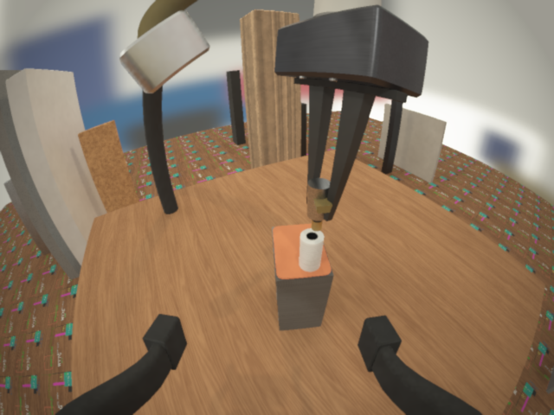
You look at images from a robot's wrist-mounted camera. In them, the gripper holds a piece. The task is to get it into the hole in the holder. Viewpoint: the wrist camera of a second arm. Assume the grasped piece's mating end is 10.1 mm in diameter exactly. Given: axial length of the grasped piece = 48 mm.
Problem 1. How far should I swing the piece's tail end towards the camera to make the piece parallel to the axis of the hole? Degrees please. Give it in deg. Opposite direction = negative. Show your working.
Tip at [316, 228]
30 mm back along its center line: [318, 201]
If it were straight, that would be at [318, 201]
The difference has a component of 0.3 px nearer to the camera
At about 0.62 px/mm, that's 0.3 / 0.62 = 0.5 mm
Its tail end leans asin(0.5 / 30) = 1° that way, so its tip points further from the camera
Final answer: -1

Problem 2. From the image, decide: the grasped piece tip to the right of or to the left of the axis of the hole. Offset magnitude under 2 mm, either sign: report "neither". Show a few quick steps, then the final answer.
Tip at [316, 228], hole at [312, 236]
Gap along the axis ≈ 8.2 mm
Pushed straight in, it lands at [315, 234]
Its miss has a component of 3.6 px to the right
Scale that way ≈ 1.03 px/mm
Offset = 3.6 / 1.03 = 3.5 mm
Final answer: Right

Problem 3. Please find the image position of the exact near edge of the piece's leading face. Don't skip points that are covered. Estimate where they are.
[316, 231]

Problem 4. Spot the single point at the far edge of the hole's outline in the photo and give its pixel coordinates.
[312, 232]

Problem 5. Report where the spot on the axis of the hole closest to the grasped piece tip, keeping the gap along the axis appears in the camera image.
[312, 229]
